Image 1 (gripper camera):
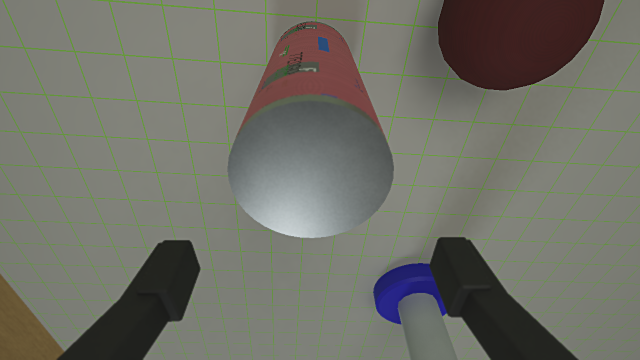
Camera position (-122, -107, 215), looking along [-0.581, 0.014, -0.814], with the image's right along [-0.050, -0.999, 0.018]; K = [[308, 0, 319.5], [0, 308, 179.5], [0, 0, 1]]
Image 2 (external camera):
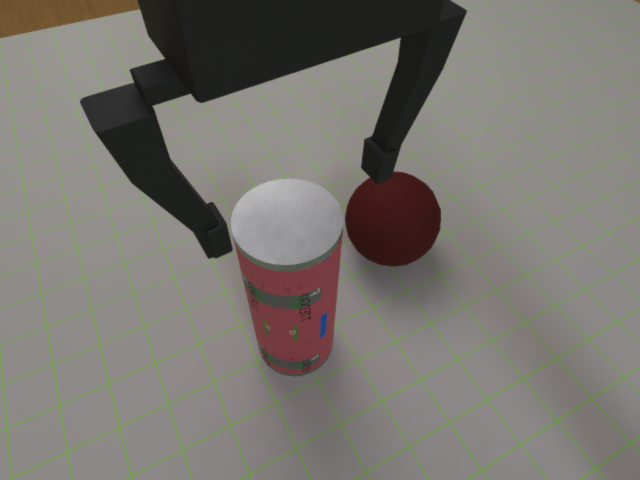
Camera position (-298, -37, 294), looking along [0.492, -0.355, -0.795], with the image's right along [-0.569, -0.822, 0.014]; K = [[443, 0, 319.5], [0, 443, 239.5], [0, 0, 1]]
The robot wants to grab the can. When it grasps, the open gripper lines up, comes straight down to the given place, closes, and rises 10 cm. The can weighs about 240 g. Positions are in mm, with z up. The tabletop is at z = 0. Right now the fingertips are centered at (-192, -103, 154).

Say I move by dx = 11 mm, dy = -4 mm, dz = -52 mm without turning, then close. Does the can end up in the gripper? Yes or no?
Yes

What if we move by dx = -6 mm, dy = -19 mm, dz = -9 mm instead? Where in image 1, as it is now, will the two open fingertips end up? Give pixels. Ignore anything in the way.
(267, 241) and (478, 239)

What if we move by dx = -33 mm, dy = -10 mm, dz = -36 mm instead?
(265, 241) and (418, 240)

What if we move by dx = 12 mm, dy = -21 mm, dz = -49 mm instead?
(278, 137) and (451, 136)

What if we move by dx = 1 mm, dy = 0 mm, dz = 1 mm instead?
(195, 255) and (433, 252)
